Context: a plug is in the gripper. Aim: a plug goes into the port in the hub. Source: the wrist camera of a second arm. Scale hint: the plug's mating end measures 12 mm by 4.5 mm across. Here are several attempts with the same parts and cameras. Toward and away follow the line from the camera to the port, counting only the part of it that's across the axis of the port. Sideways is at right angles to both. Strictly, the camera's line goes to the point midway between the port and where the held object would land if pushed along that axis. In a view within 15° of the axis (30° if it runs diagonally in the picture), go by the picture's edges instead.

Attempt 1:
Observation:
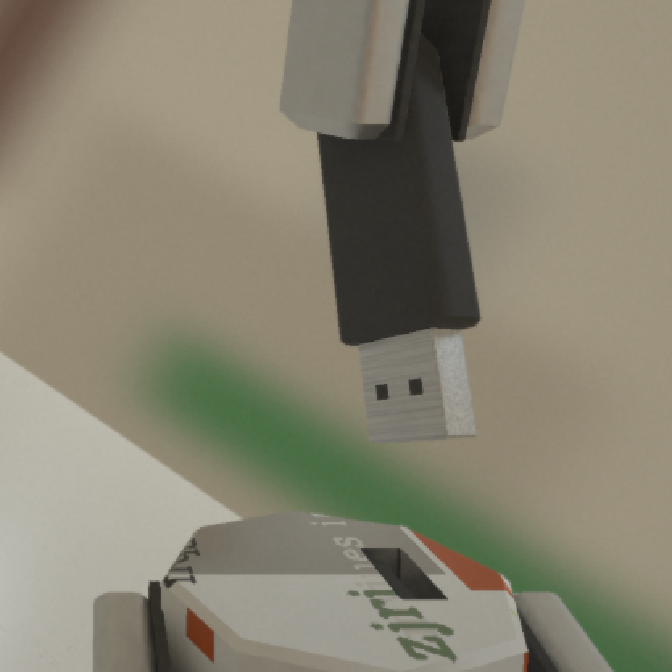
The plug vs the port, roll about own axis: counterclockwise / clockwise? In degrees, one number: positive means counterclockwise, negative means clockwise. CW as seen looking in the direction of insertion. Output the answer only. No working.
+22
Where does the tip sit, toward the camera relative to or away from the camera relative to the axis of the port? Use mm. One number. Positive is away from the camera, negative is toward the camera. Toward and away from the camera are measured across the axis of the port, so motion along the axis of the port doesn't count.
+5.2
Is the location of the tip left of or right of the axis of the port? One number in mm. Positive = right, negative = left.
+1.6
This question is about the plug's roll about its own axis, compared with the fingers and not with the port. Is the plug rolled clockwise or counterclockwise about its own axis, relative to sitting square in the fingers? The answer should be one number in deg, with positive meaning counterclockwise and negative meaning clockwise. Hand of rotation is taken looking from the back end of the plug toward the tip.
+2
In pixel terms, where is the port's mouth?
(401, 572)
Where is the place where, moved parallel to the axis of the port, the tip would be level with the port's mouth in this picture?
(417, 555)

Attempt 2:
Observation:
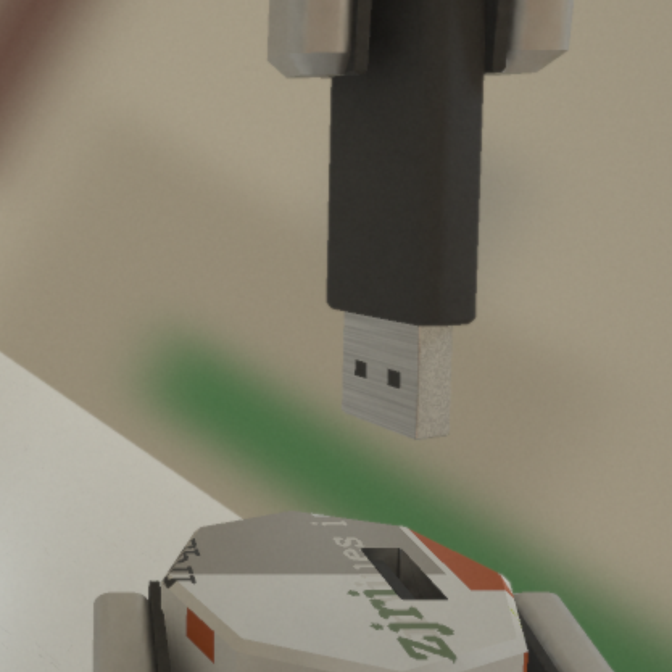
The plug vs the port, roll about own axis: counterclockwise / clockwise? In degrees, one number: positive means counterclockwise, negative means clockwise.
+19
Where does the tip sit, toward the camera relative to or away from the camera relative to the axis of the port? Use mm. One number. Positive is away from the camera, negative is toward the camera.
+0.9
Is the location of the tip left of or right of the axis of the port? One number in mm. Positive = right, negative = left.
-1.3
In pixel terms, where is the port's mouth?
(401, 572)
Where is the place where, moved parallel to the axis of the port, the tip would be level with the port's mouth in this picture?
(388, 566)

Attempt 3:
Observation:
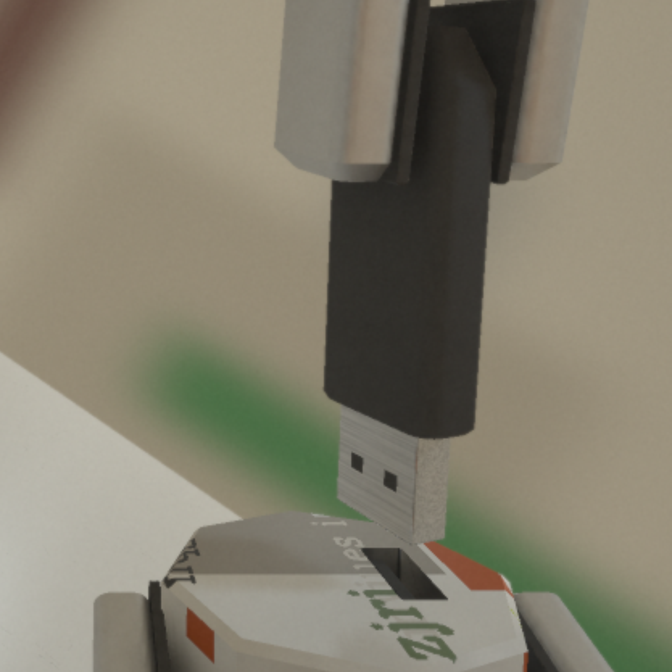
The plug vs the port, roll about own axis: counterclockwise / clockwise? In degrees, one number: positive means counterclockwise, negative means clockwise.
+20
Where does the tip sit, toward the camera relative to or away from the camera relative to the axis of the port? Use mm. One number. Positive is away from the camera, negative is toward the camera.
0.0
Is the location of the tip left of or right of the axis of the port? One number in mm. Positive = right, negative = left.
-1.5
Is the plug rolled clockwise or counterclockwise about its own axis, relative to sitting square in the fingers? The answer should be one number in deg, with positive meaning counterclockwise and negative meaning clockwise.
+10
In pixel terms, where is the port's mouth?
(401, 572)
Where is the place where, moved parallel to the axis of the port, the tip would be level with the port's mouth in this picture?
(386, 569)

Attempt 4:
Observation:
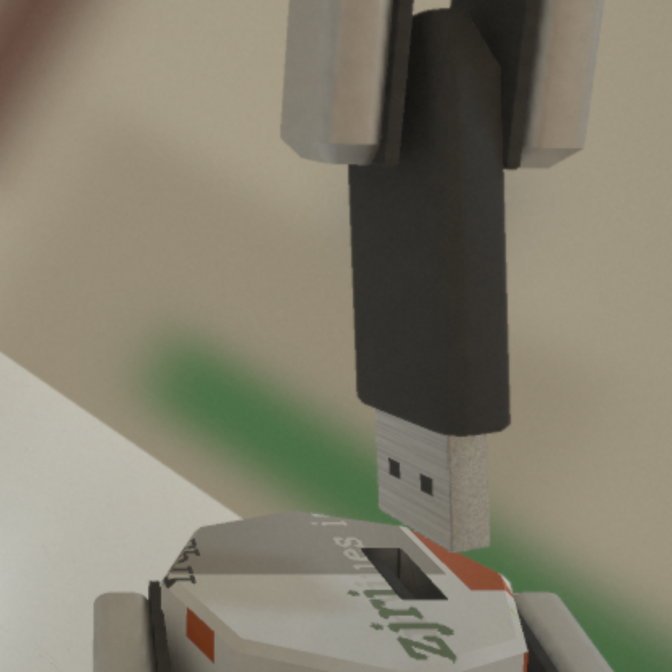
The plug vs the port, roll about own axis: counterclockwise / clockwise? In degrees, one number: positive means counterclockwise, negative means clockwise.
+13
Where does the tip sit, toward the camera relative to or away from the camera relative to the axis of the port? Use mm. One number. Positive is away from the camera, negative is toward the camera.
-3.3
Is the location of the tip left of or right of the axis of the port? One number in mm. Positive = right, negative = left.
+2.8
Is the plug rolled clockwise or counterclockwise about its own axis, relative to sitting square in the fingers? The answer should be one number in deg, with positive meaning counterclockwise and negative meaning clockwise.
+13
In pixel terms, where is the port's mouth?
(401, 572)
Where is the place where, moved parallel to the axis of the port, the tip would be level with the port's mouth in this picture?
(429, 590)

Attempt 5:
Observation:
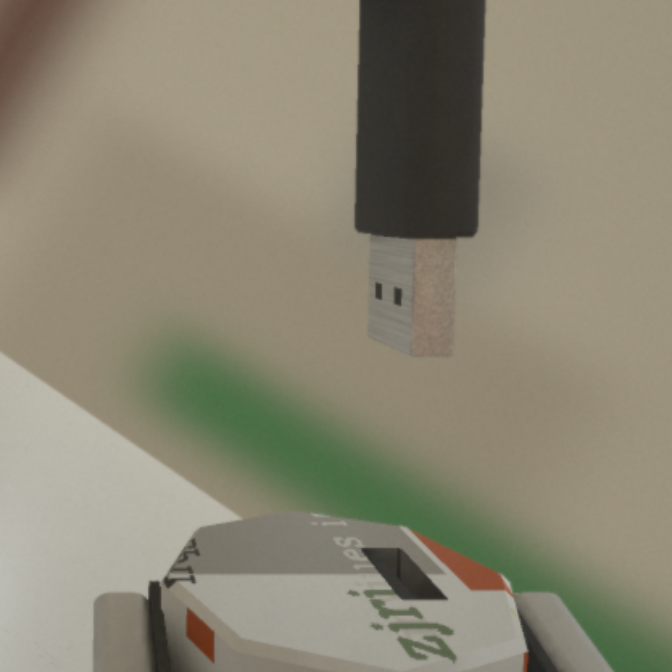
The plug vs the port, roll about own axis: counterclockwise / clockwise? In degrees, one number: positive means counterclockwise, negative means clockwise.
0
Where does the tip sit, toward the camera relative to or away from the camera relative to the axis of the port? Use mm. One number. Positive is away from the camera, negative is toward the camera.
0.0
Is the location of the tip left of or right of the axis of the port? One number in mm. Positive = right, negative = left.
0.0
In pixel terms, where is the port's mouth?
(401, 572)
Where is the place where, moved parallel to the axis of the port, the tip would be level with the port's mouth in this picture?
(401, 572)

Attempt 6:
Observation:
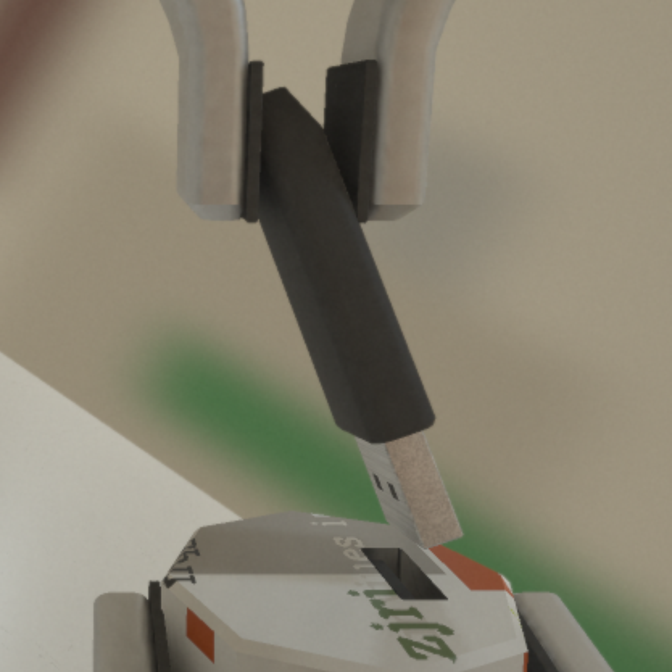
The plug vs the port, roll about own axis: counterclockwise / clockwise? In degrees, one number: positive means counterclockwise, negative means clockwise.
-2
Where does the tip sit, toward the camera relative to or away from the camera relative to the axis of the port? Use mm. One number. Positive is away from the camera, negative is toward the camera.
+3.0
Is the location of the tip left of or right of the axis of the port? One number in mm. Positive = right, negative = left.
+2.1
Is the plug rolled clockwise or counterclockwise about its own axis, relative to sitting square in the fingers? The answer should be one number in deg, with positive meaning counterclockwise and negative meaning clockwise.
-2
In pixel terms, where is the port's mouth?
(401, 572)
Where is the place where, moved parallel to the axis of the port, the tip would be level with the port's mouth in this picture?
(422, 564)

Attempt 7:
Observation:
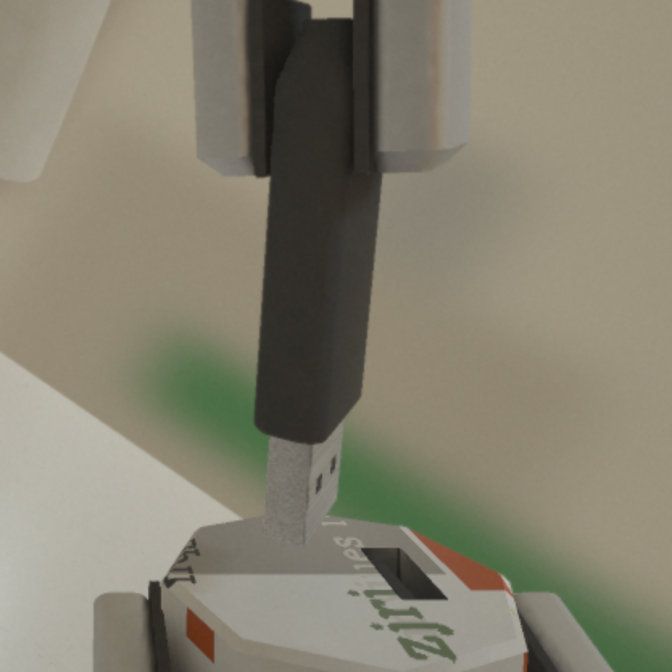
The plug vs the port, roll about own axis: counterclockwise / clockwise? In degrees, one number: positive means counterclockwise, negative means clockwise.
-33
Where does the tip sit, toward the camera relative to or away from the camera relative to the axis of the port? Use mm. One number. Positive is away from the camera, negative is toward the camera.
-3.8
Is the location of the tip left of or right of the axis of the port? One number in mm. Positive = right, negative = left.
-10.4
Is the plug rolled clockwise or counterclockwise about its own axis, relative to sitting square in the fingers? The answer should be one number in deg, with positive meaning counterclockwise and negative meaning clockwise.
0
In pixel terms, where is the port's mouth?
(401, 572)
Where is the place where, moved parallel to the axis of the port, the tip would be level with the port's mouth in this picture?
(300, 573)

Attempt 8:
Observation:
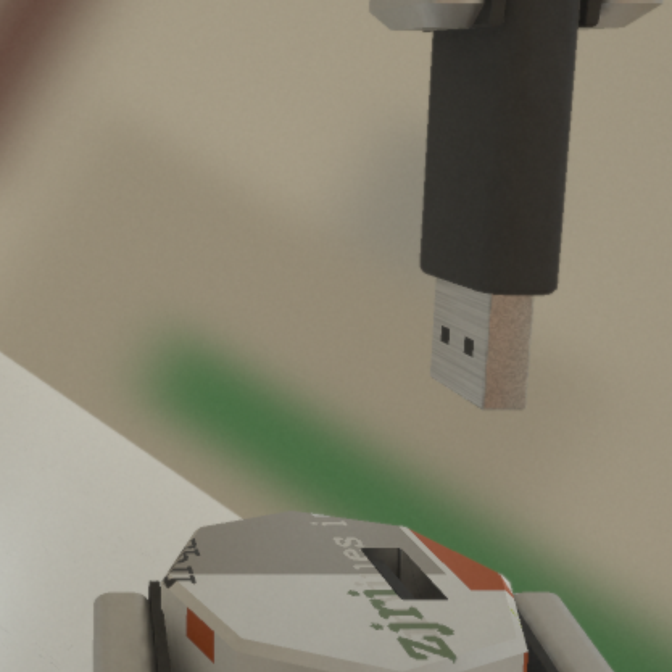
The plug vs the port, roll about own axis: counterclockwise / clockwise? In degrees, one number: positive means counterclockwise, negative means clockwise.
0
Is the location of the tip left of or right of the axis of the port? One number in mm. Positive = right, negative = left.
+6.6
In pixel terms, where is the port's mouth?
(401, 572)
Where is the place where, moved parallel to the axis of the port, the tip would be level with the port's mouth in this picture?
(468, 575)
